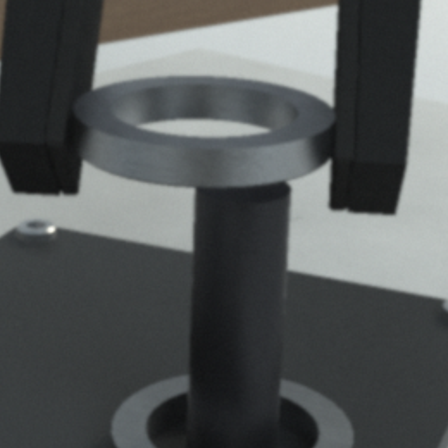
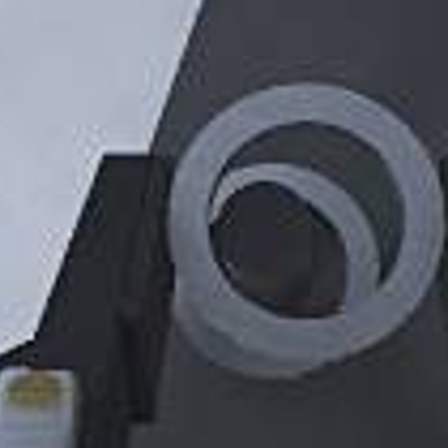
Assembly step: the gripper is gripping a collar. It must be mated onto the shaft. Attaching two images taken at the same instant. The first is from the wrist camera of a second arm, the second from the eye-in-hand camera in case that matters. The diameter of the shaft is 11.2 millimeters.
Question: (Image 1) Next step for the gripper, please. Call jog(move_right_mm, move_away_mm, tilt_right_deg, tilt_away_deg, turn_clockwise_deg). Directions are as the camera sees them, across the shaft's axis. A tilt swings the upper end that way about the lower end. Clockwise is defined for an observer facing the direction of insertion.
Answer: jog(4.7, -0.7, 0, 0, 0)
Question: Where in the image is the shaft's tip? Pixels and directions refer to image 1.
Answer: (243, 186)
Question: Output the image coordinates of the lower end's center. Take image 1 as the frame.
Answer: (203, 146)
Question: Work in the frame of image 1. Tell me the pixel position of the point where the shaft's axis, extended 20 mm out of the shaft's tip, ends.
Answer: (250, 15)
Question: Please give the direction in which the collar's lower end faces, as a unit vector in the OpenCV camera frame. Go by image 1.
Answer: [-0.04, 0.94, 0.33]
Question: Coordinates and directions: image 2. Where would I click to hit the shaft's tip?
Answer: (264, 229)
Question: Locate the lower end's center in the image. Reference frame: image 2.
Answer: (306, 226)
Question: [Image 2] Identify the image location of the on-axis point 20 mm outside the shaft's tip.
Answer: (257, 193)
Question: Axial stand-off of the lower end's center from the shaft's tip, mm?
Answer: 4.5 mm
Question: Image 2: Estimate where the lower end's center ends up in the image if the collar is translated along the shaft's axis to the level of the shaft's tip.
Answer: (306, 233)
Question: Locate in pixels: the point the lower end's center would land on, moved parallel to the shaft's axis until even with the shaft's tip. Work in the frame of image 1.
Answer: (202, 183)
